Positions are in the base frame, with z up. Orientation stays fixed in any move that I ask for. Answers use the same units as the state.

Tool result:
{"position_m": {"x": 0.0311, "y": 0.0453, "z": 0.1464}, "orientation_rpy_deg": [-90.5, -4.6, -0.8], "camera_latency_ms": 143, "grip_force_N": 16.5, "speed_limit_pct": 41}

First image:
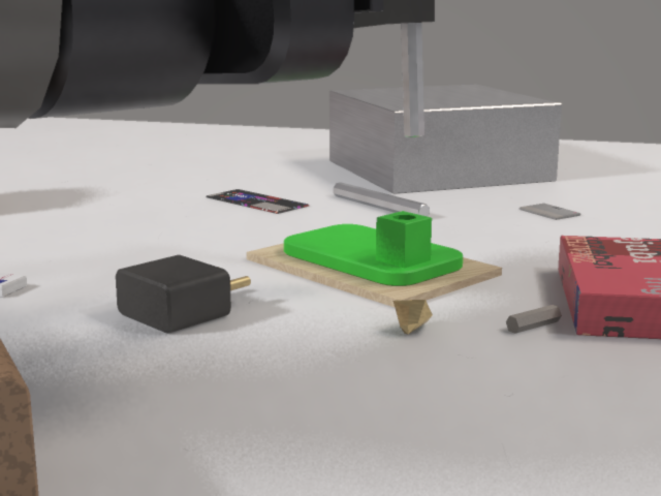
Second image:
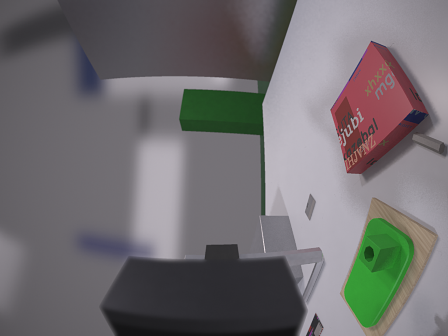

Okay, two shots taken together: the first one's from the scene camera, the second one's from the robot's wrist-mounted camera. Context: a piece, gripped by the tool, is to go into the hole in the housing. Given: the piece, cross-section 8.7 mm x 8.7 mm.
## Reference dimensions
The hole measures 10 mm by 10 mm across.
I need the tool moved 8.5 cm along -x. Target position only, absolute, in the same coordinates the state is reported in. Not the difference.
{"x": -0.0539, "y": 0.0453, "z": 0.1464}
